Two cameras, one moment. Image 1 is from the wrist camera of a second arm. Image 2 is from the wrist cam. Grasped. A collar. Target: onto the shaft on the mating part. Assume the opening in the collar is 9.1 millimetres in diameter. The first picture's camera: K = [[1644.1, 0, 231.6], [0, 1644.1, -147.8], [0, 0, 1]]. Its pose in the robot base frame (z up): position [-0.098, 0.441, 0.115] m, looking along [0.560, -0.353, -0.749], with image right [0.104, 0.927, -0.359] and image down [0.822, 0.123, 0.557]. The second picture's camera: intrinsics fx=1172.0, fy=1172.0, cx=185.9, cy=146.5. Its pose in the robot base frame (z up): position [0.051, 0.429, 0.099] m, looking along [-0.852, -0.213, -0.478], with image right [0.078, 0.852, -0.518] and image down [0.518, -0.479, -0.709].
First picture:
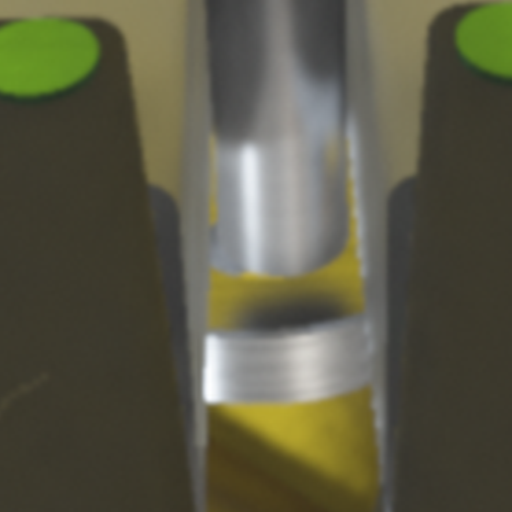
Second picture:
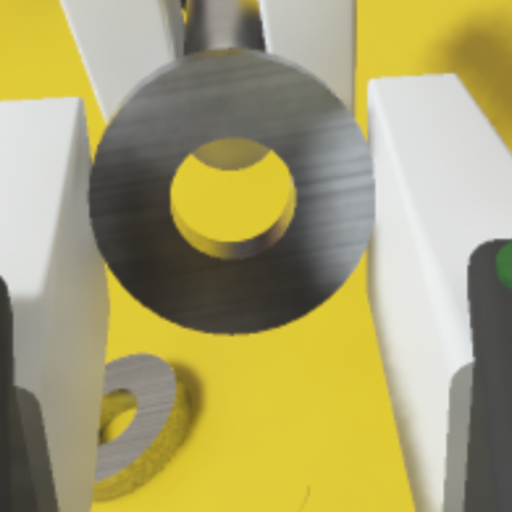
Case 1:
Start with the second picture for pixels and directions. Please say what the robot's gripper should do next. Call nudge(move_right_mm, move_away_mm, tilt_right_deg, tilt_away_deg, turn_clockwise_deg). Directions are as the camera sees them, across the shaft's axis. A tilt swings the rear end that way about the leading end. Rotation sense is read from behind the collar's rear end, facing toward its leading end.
nudge(0.3, -3.5, -2, 11, 0)
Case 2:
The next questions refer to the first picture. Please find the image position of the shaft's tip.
x=283, y=233
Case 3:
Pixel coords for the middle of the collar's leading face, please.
x=273, y=239
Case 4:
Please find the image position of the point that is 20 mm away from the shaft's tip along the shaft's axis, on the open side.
x=293, y=488
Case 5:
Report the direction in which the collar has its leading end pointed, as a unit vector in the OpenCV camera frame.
[-0.09, -0.96, -0.26]
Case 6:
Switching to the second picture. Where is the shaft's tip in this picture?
x=230, y=126
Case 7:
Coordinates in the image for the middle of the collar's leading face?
x=230, y=184
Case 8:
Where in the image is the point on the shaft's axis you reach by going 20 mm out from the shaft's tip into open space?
x=238, y=248
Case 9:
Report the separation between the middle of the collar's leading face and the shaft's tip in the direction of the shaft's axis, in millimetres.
3.2
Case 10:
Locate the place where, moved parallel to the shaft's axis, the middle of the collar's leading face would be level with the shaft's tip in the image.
x=229, y=167
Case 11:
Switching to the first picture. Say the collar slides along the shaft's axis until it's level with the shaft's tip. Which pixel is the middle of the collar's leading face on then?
x=271, y=196
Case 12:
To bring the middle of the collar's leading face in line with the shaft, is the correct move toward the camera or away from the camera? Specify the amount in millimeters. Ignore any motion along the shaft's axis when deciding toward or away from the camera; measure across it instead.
3.4 mm toward
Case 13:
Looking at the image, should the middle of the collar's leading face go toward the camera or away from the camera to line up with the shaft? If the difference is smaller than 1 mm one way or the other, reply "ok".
toward
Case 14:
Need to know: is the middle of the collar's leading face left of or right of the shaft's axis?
left
